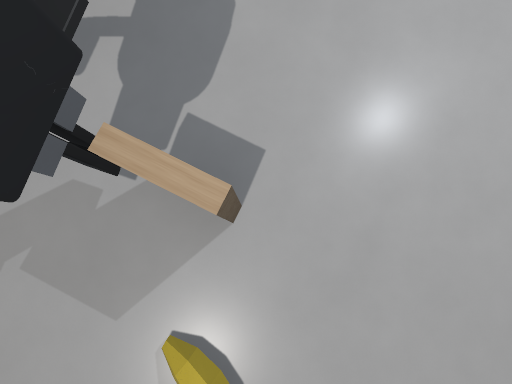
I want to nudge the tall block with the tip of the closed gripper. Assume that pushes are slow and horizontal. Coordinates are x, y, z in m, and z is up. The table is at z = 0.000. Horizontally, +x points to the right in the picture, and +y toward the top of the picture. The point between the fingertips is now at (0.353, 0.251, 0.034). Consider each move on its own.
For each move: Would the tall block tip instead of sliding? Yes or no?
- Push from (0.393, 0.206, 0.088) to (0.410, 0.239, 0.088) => Yes
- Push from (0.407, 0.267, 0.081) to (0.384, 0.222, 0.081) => Yes
